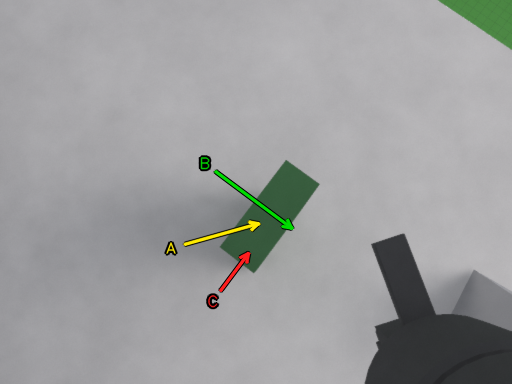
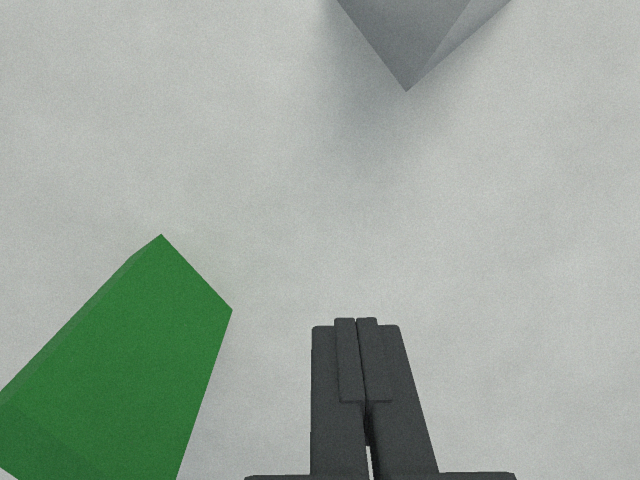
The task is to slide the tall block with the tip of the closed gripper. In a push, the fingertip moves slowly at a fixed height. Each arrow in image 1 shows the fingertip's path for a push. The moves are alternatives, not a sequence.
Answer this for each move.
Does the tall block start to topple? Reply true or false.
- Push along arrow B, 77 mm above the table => true
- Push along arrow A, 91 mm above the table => true
